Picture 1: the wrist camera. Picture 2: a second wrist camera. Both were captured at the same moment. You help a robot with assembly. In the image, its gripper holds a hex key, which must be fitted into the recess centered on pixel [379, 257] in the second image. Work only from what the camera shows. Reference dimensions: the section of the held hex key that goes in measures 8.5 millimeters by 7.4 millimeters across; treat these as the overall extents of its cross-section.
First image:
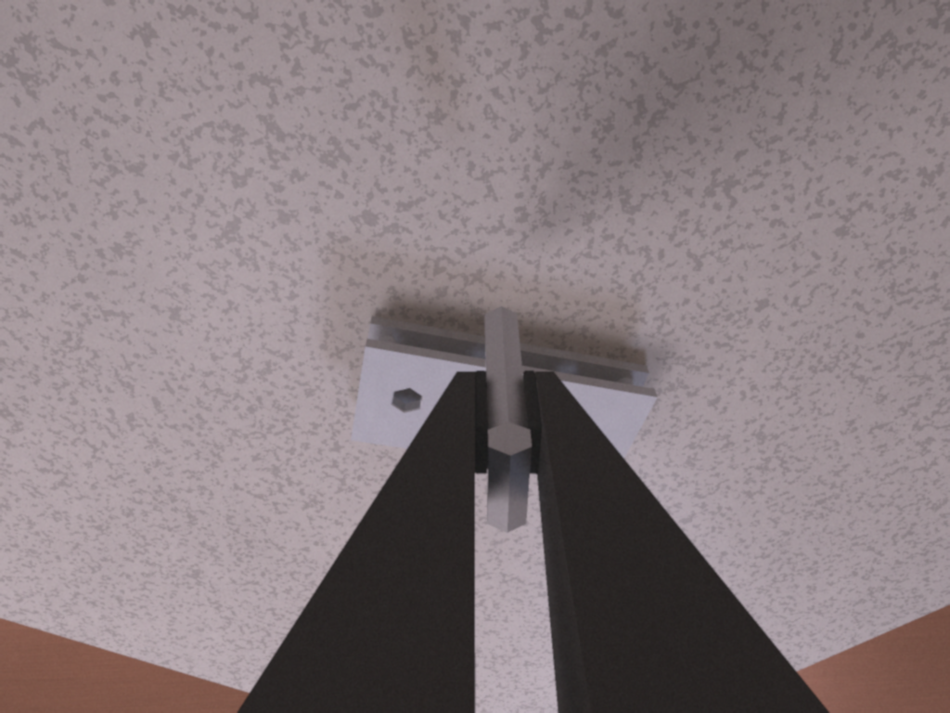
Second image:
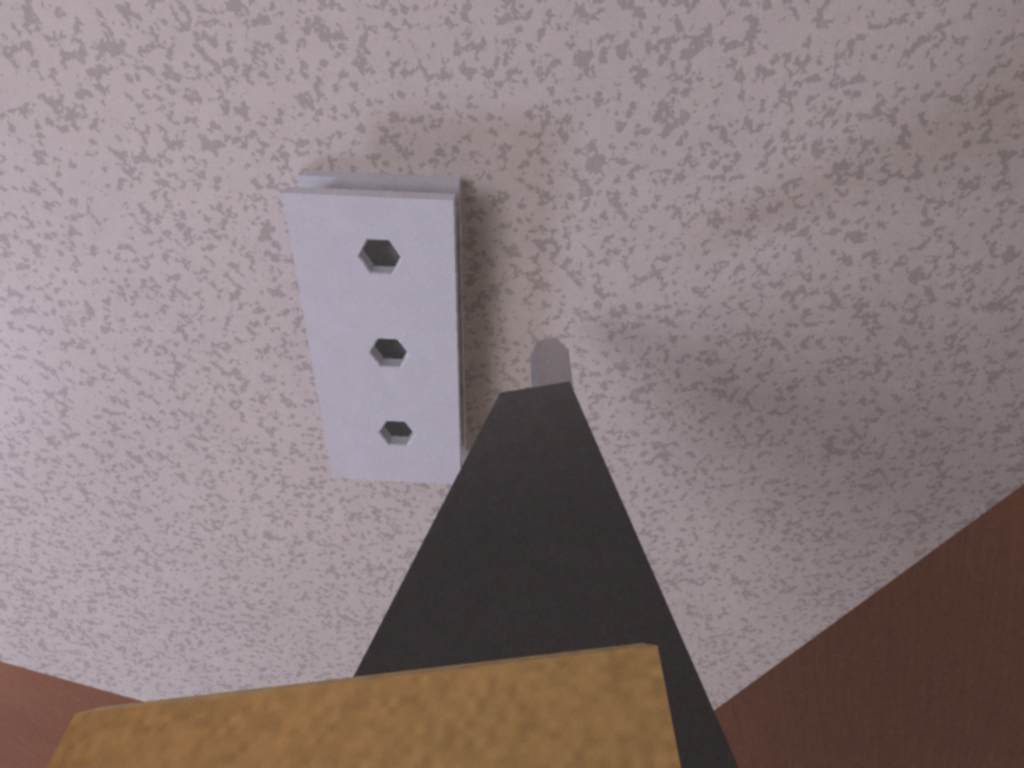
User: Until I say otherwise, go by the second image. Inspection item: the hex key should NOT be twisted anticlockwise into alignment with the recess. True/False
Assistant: True
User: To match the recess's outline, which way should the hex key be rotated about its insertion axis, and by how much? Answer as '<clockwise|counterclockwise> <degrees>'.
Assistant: clockwise 13
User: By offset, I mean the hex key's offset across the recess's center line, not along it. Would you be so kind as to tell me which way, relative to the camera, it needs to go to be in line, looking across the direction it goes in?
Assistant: Toward the camera
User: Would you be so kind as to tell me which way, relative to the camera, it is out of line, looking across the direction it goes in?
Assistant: Away from the camera
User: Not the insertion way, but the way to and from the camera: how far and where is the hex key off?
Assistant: 9.2 mm too far from the camera
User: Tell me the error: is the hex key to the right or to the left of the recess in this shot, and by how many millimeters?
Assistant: To the right, 40.2 millimeters
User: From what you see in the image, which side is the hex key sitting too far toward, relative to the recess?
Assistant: The right
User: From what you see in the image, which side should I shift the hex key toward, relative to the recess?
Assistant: The left
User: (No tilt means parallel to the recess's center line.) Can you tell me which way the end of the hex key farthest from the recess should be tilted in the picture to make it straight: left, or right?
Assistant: Left
